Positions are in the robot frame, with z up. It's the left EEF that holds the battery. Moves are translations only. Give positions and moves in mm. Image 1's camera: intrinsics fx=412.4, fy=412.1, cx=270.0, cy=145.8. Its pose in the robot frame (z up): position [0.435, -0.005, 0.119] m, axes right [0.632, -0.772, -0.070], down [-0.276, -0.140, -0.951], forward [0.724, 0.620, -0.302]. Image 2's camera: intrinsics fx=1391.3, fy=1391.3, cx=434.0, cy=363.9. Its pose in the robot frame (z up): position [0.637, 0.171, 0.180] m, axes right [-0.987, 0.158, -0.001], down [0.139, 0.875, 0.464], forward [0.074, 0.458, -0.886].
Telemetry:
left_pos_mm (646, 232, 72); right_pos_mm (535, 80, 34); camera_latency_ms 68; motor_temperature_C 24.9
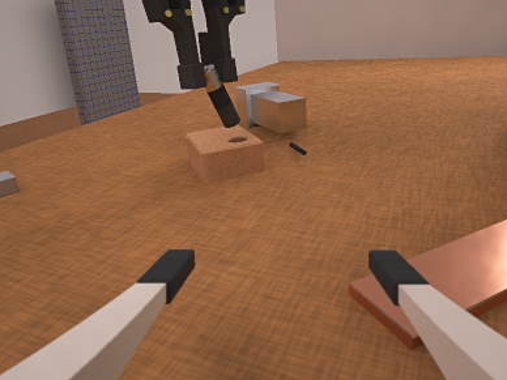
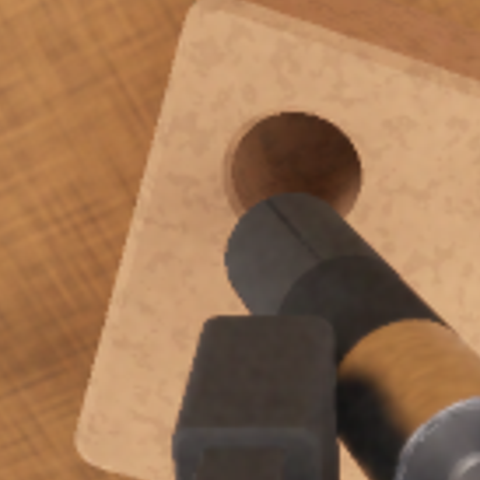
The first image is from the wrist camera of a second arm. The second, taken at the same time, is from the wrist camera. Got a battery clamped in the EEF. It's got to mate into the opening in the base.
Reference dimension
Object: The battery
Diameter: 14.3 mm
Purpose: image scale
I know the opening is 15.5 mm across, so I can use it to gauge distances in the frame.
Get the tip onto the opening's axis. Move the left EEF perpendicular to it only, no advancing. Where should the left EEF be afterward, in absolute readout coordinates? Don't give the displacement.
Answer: (645, 228, 72)
